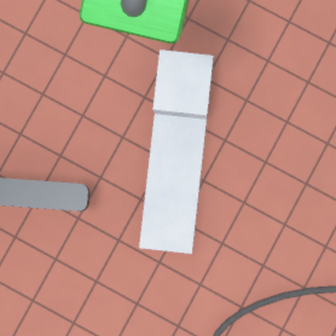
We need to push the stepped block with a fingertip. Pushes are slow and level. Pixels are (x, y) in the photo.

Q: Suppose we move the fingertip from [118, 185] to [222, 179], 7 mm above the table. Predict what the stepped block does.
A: It slides, and turns counterclockwise by about 45° (seen from above).
